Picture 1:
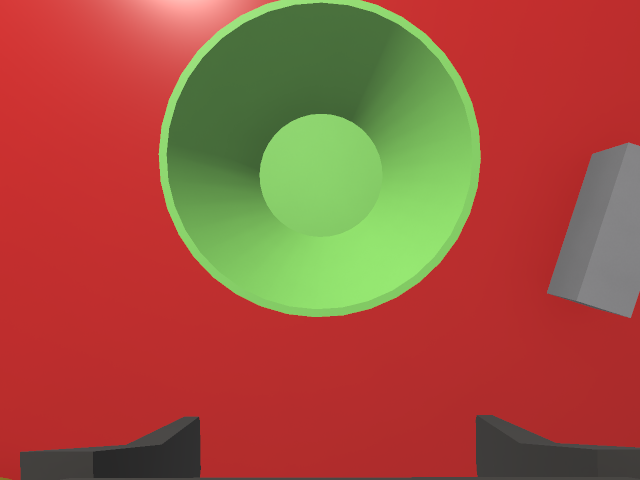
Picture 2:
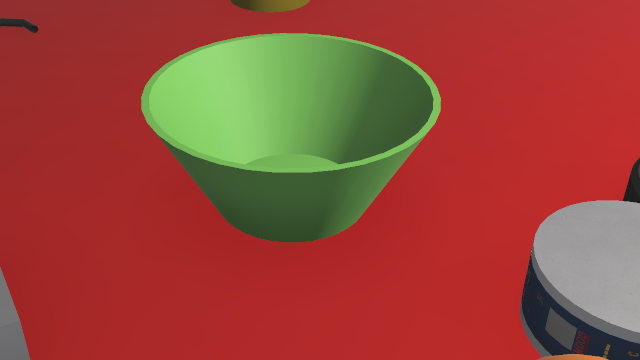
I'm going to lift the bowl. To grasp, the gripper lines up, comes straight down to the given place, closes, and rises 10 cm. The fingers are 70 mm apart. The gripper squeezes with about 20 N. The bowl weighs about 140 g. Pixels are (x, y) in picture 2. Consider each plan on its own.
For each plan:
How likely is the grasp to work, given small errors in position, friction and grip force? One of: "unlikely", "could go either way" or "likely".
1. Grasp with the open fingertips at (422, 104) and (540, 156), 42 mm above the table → unlikely
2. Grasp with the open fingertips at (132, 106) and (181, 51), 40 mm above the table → unlikely
